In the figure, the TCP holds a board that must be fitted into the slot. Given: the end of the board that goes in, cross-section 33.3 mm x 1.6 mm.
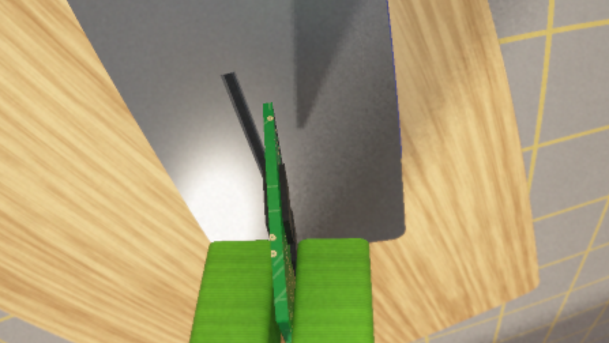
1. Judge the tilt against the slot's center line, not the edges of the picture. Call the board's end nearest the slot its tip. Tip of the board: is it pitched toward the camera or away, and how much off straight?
Toward, 7.2°

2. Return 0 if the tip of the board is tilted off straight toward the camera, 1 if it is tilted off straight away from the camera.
0

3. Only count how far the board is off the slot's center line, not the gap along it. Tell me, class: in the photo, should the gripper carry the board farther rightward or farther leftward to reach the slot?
It should carry it farther leftward.

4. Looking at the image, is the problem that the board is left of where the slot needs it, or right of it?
It's right of it.

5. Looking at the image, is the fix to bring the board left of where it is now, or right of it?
The fix is to bring it left.

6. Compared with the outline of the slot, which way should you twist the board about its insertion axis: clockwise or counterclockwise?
Twist it counterclockwise.

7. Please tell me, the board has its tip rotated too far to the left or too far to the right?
Too far to the left.

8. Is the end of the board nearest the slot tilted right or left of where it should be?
left

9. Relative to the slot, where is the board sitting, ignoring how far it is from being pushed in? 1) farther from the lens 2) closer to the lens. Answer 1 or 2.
2

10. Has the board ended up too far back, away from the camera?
No

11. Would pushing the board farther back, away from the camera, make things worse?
No
